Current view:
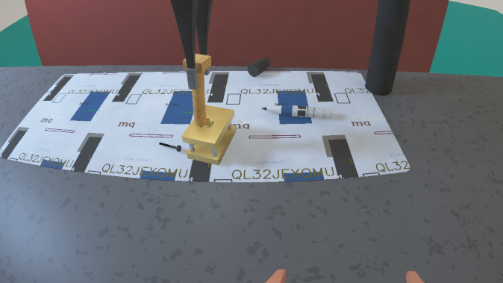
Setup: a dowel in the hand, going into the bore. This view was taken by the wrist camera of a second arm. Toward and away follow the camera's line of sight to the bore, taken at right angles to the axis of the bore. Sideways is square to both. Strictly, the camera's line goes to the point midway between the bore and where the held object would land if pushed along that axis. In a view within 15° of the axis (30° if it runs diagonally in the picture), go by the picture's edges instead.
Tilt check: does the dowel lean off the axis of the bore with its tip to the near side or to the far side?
near side
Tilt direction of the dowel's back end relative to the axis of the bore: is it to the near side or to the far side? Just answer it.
far side
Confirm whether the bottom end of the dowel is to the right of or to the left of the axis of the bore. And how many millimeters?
6.0 mm left
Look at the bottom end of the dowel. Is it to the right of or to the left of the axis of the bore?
left
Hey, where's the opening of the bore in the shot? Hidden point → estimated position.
(206, 123)
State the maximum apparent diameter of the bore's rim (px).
13
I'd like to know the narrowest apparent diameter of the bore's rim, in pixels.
8
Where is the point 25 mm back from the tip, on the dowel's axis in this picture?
(199, 102)
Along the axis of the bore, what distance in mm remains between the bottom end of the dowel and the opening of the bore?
0.9 mm
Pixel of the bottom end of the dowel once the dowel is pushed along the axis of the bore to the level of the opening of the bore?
(200, 123)
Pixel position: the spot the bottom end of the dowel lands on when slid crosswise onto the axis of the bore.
(206, 122)
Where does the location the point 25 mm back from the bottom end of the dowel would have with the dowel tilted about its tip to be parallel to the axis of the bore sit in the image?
(196, 103)
